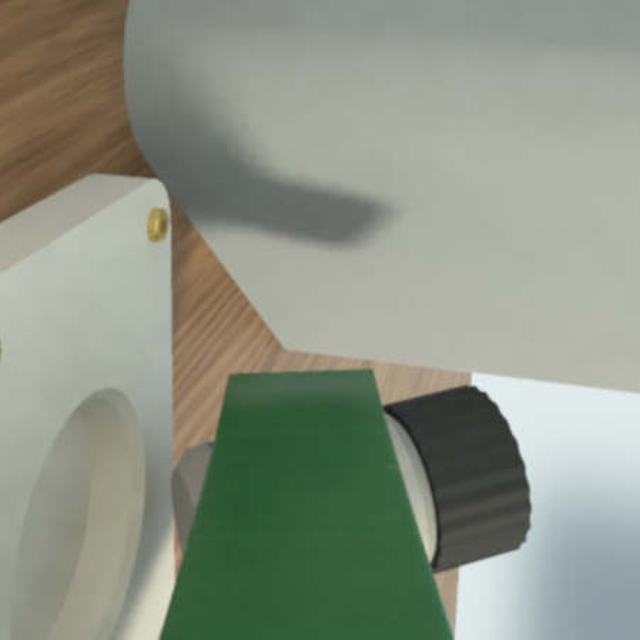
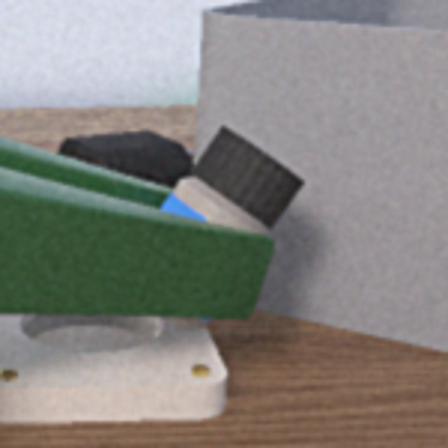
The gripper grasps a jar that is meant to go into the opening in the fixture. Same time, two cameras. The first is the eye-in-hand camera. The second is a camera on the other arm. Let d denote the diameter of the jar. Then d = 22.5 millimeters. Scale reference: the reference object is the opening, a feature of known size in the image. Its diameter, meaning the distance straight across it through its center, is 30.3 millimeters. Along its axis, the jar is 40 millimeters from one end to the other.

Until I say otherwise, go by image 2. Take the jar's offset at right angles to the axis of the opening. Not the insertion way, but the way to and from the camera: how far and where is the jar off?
6.1 mm too close to the camera
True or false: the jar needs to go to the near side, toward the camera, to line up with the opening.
False
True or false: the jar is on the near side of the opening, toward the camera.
True
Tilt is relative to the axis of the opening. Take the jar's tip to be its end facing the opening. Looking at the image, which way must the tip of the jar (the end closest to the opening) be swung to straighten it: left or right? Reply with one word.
right
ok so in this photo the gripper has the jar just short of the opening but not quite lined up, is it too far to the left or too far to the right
too far to the right
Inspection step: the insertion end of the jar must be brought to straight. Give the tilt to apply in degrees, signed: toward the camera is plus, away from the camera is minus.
-11°
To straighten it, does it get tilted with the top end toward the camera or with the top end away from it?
Top toward
